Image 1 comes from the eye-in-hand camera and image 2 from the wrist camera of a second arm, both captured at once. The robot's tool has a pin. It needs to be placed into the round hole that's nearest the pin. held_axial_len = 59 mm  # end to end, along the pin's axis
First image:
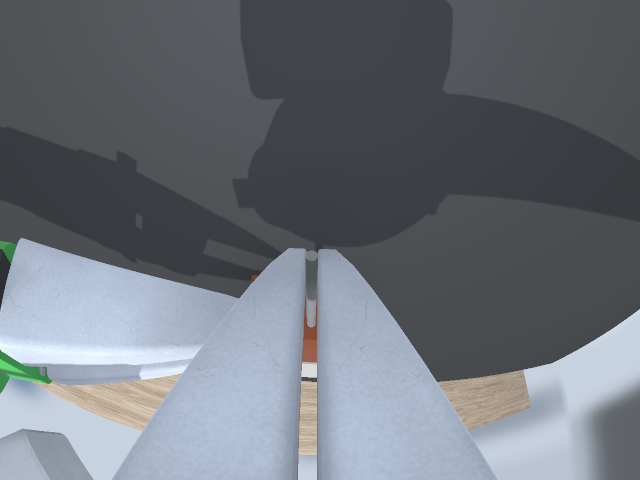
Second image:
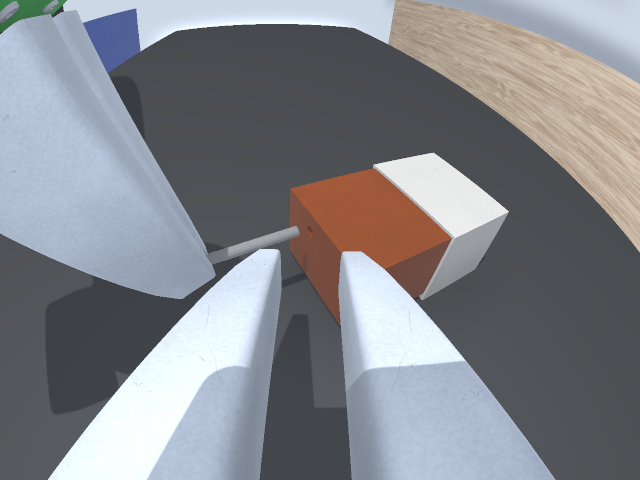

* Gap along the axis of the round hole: 6.3 mm
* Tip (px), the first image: [311, 323]
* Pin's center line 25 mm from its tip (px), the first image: [311, 302]
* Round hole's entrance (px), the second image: [310, 231]
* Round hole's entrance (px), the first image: [310, 323]
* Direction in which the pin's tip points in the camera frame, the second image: [0.87, -0.30, 0.39]
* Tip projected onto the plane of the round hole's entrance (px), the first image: [311, 328]

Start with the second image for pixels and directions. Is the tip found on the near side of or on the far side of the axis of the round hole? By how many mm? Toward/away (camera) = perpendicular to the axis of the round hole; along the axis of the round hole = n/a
1.7 mm to the near side

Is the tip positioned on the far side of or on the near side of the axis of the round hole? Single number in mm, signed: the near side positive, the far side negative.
1.7
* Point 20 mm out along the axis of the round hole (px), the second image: [267, 245]
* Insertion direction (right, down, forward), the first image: [-0.03, 0.65, 0.76]
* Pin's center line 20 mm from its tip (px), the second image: [252, 245]
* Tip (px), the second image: [297, 231]
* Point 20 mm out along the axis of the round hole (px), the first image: [311, 308]
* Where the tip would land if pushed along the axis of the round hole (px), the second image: [310, 226]

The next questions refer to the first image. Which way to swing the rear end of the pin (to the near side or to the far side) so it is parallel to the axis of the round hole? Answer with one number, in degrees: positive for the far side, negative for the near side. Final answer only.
0
